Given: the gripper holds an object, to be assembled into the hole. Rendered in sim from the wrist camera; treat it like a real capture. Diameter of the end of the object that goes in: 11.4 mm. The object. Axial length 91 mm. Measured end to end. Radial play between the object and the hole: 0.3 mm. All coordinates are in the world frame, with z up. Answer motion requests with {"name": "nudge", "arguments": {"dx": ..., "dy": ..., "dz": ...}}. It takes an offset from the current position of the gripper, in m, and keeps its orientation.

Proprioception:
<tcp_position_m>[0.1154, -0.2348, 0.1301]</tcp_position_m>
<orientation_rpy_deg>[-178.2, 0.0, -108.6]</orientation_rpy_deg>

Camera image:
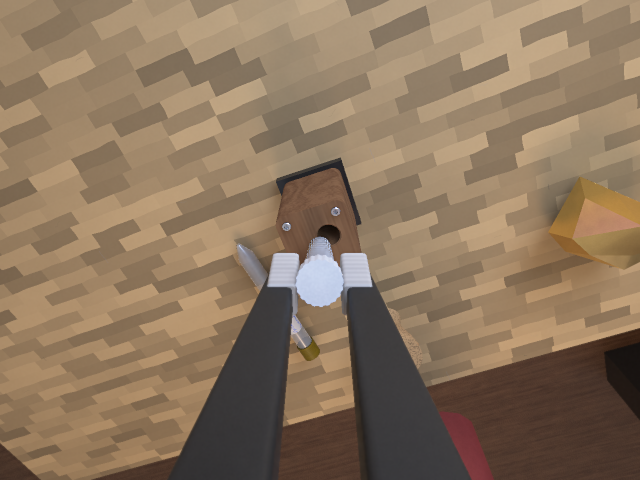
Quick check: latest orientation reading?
[-178.2, 0.0, -108.6]

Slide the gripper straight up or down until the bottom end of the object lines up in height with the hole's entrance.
{"name": "nudge", "arguments": {"dx": 0.0000, "dy": 0.0000, "dz": -0.0033}}
